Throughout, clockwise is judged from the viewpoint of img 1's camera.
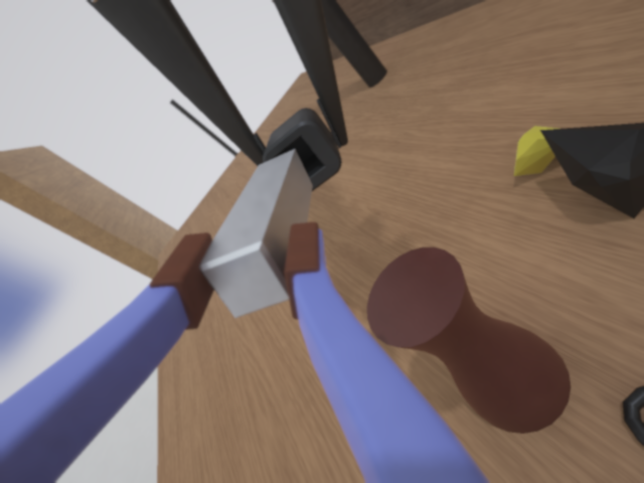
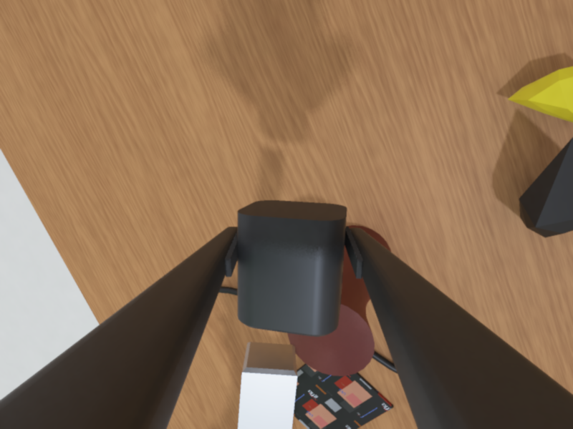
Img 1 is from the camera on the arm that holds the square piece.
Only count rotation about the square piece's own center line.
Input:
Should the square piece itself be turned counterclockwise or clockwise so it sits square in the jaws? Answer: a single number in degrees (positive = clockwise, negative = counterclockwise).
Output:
18
